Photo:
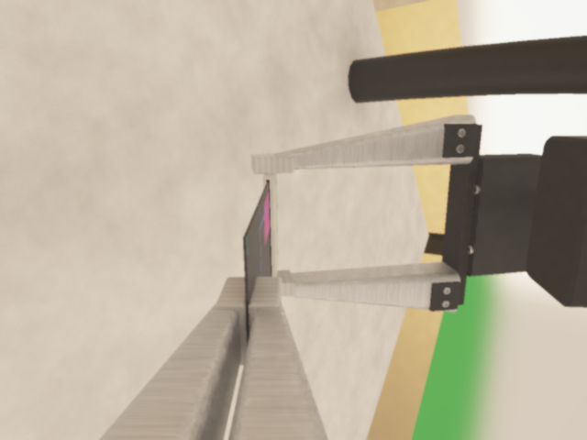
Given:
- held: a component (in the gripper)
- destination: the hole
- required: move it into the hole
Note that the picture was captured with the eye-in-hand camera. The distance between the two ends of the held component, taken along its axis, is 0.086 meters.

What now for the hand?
It's lined up and straight, so slide it straight in.
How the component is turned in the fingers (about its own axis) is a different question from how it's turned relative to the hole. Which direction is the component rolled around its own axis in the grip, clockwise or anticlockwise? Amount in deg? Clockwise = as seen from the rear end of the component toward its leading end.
0°
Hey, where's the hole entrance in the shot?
(269, 235)
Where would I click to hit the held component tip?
(268, 238)
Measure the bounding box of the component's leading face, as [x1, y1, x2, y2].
[266, 185, 271, 287]
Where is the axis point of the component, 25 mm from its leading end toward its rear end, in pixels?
(265, 256)
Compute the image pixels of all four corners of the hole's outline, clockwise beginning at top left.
(266, 181), (269, 181), (272, 285), (268, 285)
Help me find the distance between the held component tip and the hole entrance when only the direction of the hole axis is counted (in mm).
4.6
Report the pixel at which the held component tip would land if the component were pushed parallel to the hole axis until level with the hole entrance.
(269, 235)
